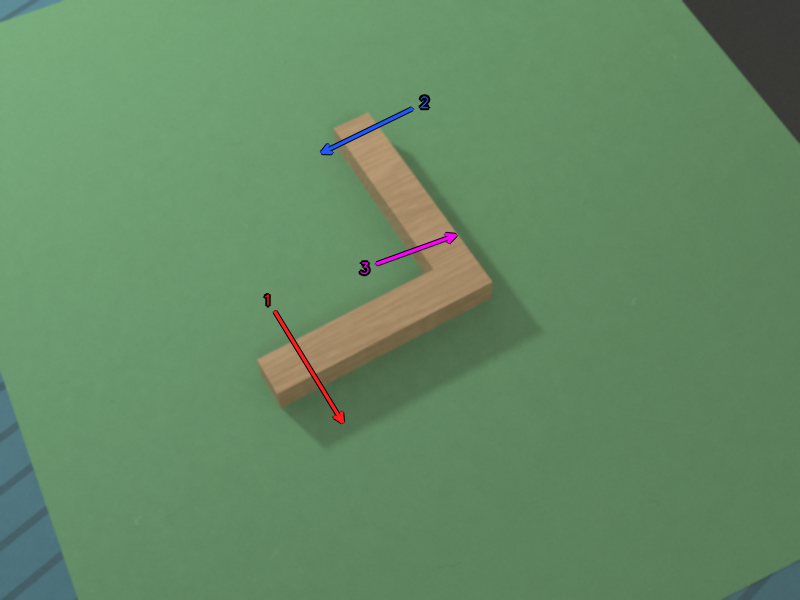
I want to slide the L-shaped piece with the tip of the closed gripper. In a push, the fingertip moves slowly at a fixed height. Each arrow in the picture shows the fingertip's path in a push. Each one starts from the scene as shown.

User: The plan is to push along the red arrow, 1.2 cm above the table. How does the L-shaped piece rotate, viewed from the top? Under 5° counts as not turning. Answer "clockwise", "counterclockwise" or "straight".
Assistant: counterclockwise

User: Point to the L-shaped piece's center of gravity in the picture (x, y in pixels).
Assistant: [388, 264]

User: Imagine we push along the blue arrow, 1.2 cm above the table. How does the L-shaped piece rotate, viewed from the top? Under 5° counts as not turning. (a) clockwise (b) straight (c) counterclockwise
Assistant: c
